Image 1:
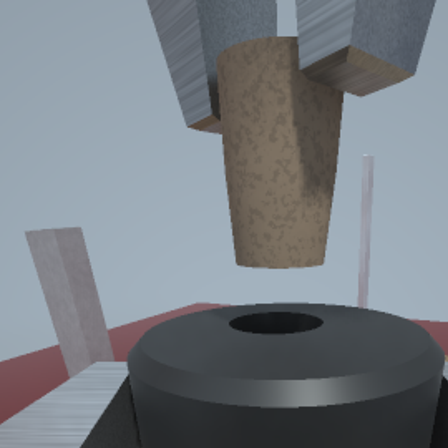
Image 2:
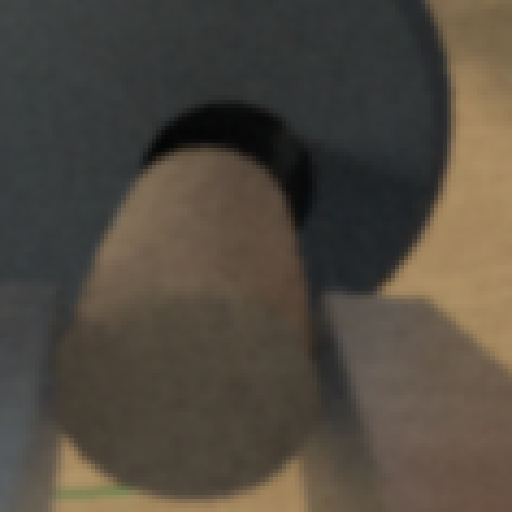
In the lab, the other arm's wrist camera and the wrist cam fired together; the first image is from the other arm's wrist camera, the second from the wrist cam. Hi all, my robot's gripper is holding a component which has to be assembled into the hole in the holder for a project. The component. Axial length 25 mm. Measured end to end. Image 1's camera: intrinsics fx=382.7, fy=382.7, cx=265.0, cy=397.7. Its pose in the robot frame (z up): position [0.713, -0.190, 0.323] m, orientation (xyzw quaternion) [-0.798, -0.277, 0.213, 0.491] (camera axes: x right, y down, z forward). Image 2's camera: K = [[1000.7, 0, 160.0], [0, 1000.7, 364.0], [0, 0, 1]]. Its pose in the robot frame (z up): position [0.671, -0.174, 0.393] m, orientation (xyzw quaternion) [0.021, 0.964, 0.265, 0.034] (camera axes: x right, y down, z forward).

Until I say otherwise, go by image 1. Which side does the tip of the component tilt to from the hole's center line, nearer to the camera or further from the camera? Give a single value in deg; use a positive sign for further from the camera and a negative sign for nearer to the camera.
1
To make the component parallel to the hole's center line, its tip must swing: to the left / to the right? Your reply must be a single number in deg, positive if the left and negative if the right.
-1
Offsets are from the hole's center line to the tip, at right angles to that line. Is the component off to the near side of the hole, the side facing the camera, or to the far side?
near
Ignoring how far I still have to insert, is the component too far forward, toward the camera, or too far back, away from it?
It's too far forward.
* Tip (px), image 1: (279, 263)
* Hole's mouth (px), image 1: (275, 321)
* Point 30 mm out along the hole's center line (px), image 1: (273, 108)
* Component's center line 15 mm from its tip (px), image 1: (280, 151)
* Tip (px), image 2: (206, 227)
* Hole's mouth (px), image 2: (226, 188)
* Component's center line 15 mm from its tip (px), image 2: (193, 319)
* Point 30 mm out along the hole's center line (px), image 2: (216, 369)
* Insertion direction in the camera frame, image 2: [0.08, -0.55, 0.83]
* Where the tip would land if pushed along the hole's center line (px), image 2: (210, 181)
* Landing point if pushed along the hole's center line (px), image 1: (280, 323)
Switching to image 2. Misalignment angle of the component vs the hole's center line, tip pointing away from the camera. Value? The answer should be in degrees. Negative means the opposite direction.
0
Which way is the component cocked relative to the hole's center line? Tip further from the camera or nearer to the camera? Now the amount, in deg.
0°
